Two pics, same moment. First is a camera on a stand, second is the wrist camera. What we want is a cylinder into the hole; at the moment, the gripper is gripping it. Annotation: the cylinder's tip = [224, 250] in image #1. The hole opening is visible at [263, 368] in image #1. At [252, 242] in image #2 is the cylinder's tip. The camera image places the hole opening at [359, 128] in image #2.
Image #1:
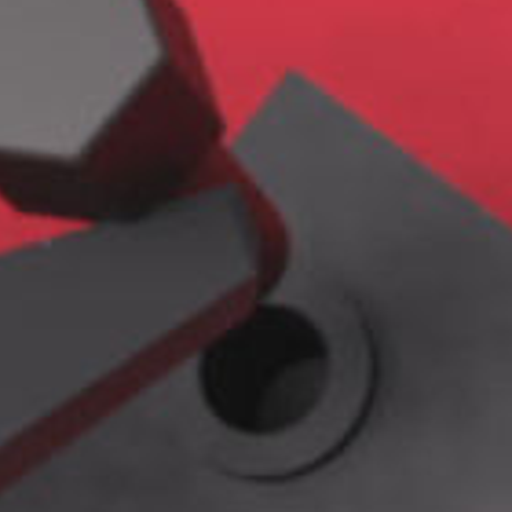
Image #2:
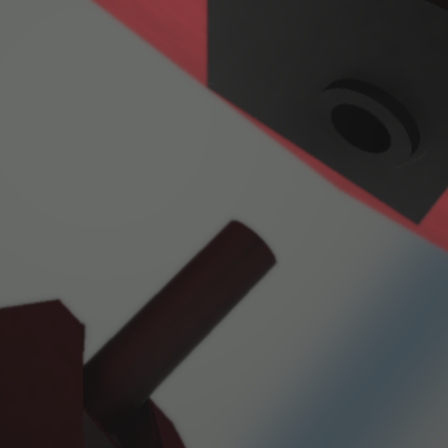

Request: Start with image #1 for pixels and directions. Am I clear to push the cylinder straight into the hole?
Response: Not yet. Tilt the cylinder's back end 3 degrees left, pivoting on its tip. Shift the cylinder 0.53 cm left and 0.33 cm down in the image. Then slide it straight in.
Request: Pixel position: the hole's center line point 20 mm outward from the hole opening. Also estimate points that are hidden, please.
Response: [212, 324]
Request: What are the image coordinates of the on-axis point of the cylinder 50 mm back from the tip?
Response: [93, 104]
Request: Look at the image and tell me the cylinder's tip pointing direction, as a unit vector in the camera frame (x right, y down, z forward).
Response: [0.25, 0.23, 0.94]
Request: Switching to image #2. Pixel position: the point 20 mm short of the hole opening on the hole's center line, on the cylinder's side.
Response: [305, 189]
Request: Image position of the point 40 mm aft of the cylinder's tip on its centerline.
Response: [115, 381]
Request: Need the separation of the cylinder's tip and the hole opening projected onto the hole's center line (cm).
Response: 3.46 cm
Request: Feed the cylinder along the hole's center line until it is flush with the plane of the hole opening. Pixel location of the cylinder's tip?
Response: [346, 138]
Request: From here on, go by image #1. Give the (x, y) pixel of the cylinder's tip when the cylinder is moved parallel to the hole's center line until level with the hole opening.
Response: [312, 334]
